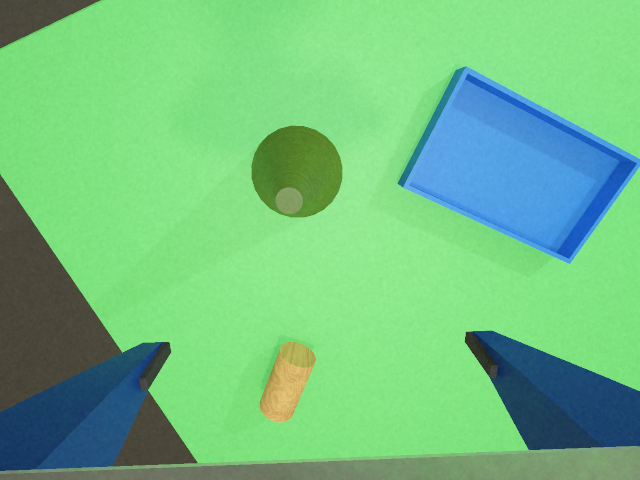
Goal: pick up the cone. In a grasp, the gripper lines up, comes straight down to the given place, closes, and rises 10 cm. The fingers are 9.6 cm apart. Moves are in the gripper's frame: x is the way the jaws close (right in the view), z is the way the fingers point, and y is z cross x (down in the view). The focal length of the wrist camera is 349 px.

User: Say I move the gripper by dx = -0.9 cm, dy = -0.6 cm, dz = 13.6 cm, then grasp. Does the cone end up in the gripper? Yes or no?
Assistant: No
